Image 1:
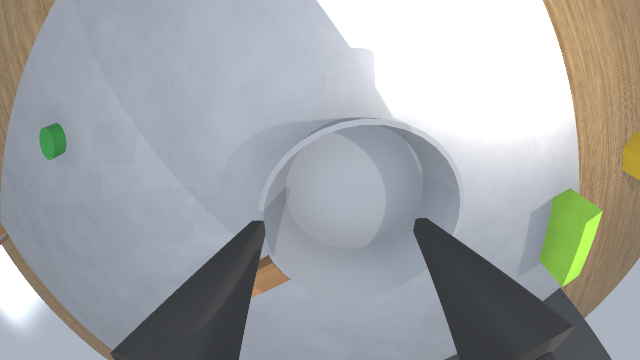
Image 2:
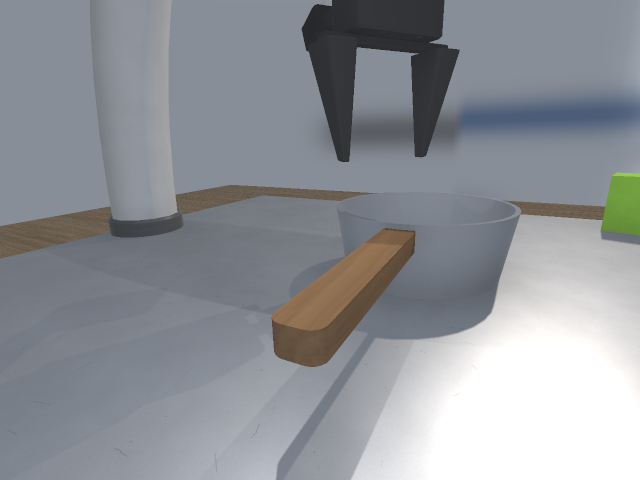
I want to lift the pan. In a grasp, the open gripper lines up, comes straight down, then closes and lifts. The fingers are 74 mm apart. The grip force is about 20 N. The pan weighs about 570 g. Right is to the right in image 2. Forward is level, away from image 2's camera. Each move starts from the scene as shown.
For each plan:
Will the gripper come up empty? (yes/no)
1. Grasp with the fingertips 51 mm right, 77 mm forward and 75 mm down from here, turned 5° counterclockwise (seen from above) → yes
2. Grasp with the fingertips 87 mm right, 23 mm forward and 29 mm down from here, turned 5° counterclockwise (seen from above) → yes
